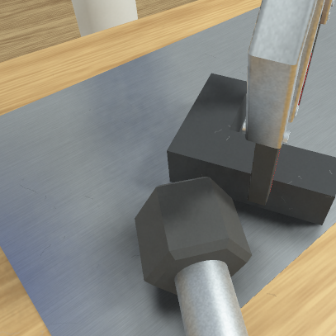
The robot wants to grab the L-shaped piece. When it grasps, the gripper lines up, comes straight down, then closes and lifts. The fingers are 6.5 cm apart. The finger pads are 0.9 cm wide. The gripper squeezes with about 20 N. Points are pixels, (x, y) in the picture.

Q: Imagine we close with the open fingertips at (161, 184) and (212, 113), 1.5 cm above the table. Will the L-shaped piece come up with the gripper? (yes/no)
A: no
